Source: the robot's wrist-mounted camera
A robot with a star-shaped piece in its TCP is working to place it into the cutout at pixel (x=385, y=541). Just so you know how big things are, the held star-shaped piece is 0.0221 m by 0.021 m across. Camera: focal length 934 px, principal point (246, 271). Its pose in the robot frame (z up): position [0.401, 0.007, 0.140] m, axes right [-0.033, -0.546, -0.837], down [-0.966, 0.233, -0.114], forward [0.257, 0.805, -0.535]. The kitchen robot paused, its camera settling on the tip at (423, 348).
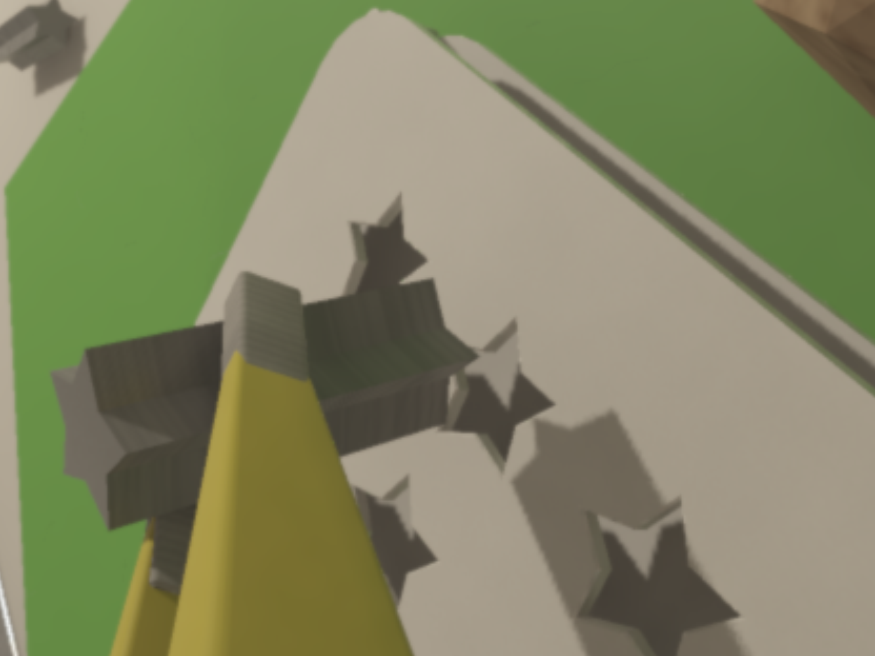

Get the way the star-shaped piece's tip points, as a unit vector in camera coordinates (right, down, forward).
[0.84, -0.15, 0.53]
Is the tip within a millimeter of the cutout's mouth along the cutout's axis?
No
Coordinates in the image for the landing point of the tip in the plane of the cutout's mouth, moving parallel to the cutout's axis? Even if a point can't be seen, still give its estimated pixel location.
(503, 356)
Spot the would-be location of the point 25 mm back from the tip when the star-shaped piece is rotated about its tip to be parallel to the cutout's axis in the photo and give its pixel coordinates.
(289, 336)
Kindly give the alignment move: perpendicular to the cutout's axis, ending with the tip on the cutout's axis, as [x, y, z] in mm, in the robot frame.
[-28.8, 31.7, 0.0]
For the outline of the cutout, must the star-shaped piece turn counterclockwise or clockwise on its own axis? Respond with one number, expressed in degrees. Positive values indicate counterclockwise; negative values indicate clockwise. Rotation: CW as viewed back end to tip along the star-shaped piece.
1
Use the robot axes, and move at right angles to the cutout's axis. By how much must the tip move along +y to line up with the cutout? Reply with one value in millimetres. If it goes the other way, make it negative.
31.7
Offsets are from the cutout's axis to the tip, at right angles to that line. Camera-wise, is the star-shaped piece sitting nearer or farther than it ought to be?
nearer
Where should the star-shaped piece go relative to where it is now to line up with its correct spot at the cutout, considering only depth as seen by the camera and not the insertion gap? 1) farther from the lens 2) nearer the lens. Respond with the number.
1
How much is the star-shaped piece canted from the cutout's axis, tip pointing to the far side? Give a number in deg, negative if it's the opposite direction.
-3
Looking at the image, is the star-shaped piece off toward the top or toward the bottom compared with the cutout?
It's off toward the top of the image.
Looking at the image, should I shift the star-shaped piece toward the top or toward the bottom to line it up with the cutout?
Shift it toward the bottom of the image.
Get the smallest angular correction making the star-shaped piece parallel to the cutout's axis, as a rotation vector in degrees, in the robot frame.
[4, 14, 0]
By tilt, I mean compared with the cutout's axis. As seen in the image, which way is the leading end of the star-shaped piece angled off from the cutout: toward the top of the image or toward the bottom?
top
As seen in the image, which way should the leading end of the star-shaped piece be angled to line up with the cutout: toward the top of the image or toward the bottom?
bottom
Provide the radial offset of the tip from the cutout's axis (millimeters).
42.8
